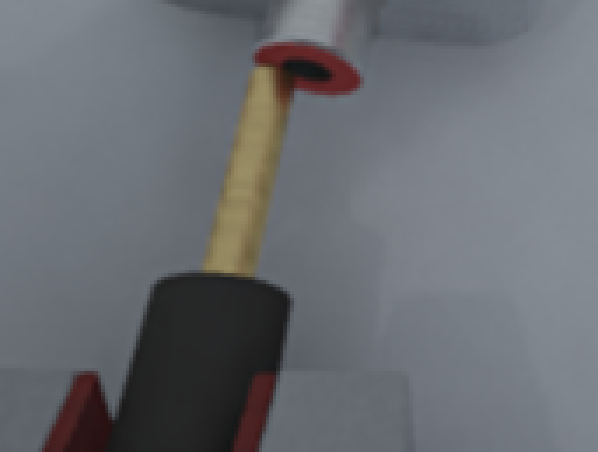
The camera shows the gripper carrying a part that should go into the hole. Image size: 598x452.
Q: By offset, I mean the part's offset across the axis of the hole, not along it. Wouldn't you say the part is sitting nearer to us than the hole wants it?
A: No
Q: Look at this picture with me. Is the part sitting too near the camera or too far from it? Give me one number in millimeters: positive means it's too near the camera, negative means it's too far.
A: -1.6 mm
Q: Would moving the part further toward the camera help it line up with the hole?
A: Yes
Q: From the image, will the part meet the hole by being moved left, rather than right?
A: No
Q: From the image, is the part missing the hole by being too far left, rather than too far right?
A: Yes
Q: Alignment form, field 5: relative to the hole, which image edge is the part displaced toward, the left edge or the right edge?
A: Left edge
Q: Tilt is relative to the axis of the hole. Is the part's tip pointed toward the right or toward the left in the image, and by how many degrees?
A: Toward the left, 6°
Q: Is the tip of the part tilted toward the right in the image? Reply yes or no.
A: no
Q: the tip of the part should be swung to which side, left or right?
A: right
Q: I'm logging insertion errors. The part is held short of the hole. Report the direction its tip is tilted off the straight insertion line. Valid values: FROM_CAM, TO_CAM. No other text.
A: FROM_CAM
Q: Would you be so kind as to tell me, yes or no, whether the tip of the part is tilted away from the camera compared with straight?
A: Yes
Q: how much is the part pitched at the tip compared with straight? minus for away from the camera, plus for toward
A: -6°
